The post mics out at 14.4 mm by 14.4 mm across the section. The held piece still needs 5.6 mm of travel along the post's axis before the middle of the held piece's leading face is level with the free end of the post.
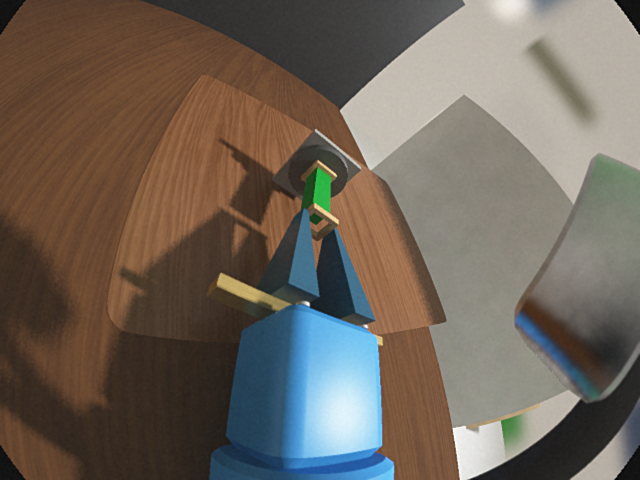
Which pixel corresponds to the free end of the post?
[314, 214]

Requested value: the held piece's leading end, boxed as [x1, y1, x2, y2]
[293, 202, 339, 237]

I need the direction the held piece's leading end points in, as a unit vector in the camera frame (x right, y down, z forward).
[0.05, -0.71, 0.70]

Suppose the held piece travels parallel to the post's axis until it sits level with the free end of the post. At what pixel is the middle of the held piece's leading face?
[316, 215]

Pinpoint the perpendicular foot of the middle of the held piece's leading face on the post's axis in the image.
[314, 219]

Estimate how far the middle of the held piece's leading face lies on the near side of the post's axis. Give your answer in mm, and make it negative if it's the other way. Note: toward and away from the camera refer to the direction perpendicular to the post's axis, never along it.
-0.9
